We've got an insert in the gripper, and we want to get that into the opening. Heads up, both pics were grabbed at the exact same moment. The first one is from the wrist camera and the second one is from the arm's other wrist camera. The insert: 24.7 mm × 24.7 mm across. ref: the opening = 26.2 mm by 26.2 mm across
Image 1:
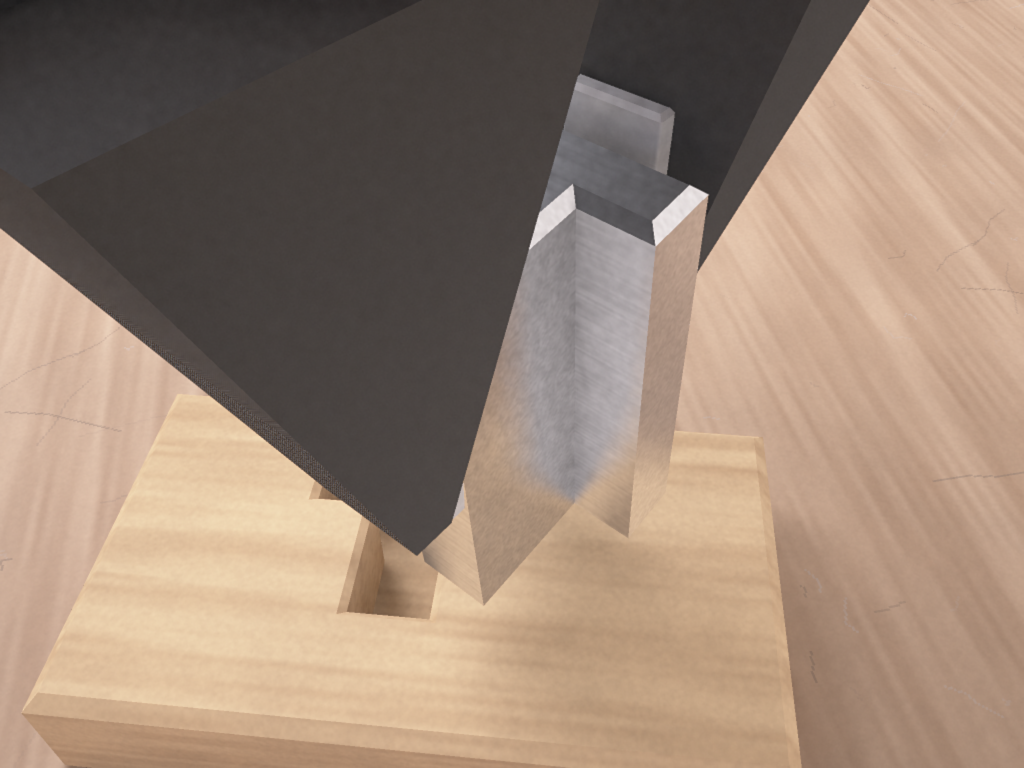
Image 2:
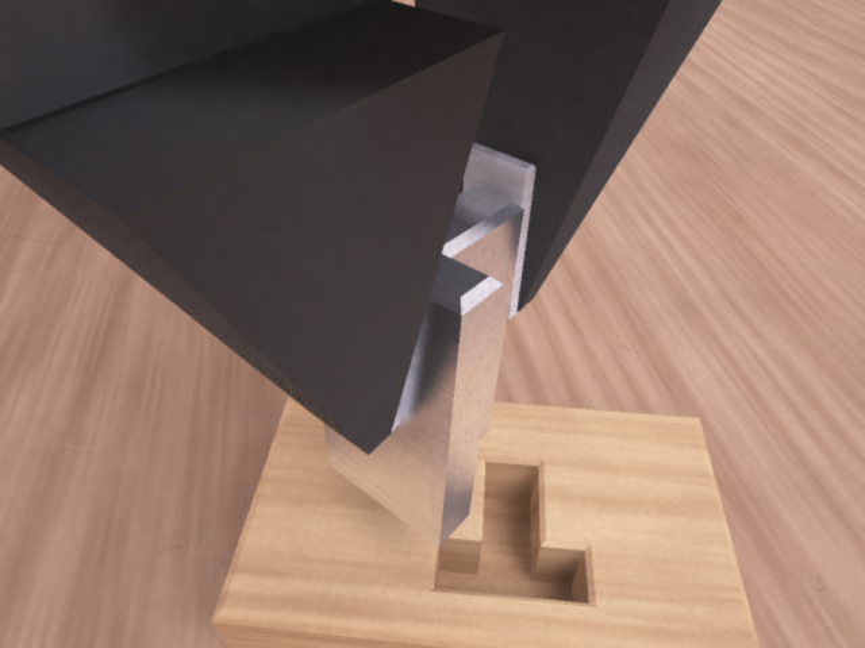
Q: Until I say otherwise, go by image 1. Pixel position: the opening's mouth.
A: (406, 524)

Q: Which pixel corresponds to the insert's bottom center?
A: (522, 514)

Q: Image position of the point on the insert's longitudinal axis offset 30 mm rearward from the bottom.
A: (509, 351)

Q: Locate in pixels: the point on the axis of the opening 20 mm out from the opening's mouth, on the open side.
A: (392, 425)

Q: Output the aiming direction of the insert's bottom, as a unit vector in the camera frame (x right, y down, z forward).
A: [0.05, 0.64, 0.77]

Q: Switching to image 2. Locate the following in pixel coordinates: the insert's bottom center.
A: (427, 462)

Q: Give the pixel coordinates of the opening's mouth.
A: (511, 521)

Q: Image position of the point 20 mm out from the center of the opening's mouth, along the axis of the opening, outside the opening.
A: (523, 460)

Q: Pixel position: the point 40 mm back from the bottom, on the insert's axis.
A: (439, 276)

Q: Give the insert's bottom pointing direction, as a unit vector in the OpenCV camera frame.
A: [-0.05, 0.76, 0.64]

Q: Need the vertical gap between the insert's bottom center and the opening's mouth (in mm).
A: 10.4 mm

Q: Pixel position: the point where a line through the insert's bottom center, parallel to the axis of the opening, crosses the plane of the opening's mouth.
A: (428, 492)

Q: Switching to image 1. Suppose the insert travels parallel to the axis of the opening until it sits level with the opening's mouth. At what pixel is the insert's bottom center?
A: (521, 562)

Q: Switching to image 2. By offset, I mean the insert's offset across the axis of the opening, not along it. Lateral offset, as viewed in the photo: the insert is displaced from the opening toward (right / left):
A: Left

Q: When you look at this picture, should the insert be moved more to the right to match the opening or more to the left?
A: right

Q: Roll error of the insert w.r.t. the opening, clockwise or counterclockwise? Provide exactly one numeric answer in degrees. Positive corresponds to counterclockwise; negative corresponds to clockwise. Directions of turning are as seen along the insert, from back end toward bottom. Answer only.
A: -33.5

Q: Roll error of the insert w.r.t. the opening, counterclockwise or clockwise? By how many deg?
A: clockwise, 33.5°

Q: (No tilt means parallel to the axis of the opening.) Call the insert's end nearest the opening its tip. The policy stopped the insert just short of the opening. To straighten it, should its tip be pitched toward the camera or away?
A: Its tip should be pitched away from the camera.

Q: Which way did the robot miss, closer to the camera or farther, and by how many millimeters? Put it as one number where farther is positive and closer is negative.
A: +4.0 mm

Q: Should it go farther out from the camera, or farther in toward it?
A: Farther in toward the camera, 4.0 mm.

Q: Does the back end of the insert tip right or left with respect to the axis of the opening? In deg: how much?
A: right, 2.0°

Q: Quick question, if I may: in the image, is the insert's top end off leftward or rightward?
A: It is off 2.0° rightward.

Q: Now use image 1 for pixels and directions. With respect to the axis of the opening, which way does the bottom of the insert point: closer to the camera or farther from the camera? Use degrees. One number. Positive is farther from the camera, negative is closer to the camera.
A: +4.7
